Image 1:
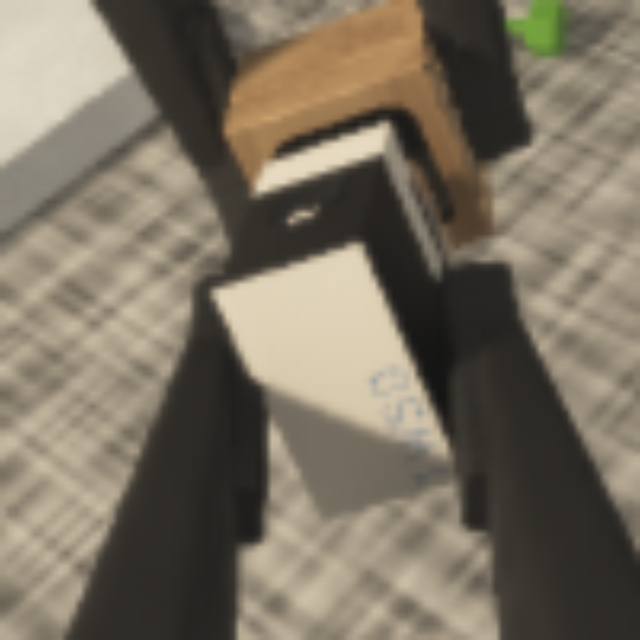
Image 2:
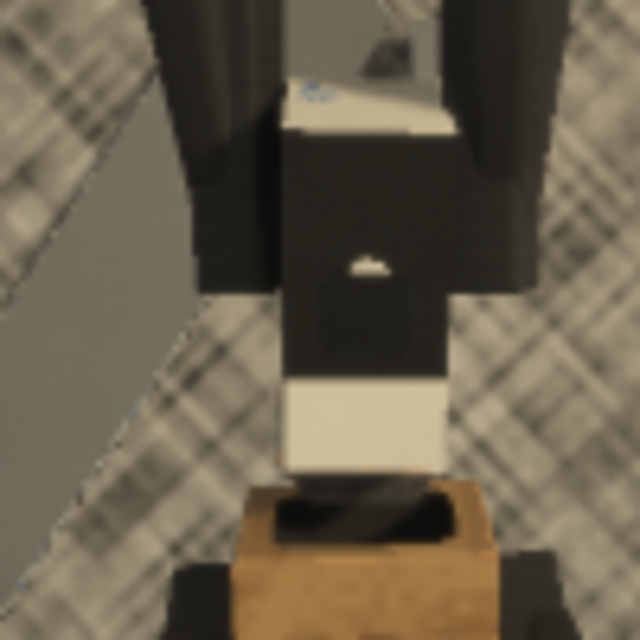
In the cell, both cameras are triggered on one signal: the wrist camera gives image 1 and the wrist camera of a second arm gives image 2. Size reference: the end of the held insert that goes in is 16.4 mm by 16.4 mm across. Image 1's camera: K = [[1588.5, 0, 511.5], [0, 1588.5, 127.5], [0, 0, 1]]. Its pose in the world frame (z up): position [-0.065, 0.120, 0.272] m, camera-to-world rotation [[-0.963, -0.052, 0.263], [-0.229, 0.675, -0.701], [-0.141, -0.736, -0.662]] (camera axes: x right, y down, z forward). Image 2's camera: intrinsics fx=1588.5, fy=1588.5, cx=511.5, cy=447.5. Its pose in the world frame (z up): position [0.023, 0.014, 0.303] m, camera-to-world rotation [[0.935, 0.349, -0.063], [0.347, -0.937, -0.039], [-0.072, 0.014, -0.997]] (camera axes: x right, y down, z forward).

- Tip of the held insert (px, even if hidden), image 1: (377, 223)
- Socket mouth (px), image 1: (363, 186)
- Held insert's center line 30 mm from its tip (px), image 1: (350, 344)
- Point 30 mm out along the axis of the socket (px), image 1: (360, 326)
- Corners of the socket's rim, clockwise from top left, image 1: (261, 147), (408, 96), (462, 223), (321, 271)
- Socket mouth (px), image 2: (364, 517)
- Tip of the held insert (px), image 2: (360, 479)
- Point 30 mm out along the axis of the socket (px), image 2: (355, 221)
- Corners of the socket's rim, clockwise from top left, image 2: (277, 494), (449, 488), (461, 542), (268, 550)
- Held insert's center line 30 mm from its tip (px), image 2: (365, 193)
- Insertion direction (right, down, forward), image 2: [0.01, 0.96, 0.26]
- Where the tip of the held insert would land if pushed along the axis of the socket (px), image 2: (361, 506)
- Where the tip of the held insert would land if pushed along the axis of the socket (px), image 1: (377, 211)
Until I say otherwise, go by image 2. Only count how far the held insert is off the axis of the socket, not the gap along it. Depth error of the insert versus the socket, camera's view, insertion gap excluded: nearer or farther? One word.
farther
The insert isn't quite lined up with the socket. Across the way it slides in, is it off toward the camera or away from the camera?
away
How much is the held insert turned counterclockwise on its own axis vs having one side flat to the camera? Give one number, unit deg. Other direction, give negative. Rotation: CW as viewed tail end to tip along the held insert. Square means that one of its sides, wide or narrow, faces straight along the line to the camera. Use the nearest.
+1
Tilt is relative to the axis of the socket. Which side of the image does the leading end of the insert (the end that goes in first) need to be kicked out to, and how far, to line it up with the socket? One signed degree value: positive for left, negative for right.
-3°
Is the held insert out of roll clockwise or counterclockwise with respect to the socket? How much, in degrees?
Counterclockwise, 1°
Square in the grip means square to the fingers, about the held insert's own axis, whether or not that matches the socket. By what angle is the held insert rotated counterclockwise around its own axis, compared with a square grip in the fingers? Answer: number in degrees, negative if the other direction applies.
+20
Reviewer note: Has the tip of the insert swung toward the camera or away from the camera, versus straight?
The tip has swung 7° away from the camera.
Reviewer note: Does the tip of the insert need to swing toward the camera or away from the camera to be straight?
The tip needs to swing 7° toward the camera.
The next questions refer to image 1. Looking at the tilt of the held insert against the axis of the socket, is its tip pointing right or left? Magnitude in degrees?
Right, 5°
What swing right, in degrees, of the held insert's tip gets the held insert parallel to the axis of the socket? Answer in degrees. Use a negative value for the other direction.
-5
